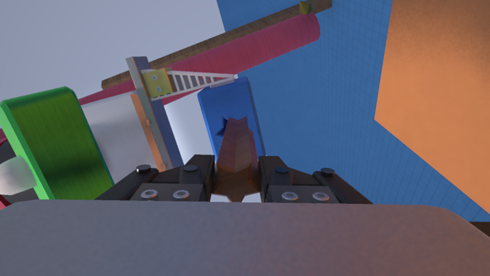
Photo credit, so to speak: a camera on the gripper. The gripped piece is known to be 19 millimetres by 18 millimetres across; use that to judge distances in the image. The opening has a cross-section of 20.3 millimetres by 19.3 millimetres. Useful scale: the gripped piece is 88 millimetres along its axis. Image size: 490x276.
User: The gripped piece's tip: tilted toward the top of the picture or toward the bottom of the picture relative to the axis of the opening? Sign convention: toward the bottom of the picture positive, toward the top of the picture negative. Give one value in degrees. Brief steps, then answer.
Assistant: Tip at x=238, y=128
50 mm back along its center line: x=237, y=151
If it were straight, that would be at x=238, y=153
The difference has a component of 2.2 px toward the top of the picture
At about 2.0 px/mm, that's 2.2 / 2.0 = 1.1 mm
Its tail end leans asin(1.1 / 50) = 1° that way, so its tip points toward the bottom of the picture
=> 1
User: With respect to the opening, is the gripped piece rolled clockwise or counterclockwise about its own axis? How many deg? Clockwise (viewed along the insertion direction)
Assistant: 7° counterclockwise
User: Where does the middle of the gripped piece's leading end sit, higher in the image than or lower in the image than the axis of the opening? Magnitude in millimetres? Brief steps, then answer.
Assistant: Tip at x=238, y=128, opening at x=231, y=130
Gap along the axis ≈ 10.1 mm
Pushed straight in, it lands at x=238, y=124
Its miss has a component of 6.4 px toward the top of the picture
Scale that way ≈ 1.42 px/mm
Offset = 6.4 / 1.42 = 4.5 mm
=> 4.5 mm higher
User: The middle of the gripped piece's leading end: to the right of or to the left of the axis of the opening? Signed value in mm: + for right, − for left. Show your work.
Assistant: Tip at x=238, y=128, opening at x=231, y=130
Gap along the axis ≈ 10.1 mm
Pushed straight in, it lands at x=238, y=124
Its miss has a component of 7.0 px right
Scale that way ≈ 1.46 px/mm
Offset = 7.0 / 1.46 = 4.8 mm
=> 4.8
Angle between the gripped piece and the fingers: 2°
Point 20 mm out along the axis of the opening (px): x=230, y=139
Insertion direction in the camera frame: [-0.02, -0.28, 0.96]
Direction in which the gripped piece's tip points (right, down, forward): [-0.01, -0.25, 0.97]
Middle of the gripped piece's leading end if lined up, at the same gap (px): x=231, y=134
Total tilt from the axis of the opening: 1°
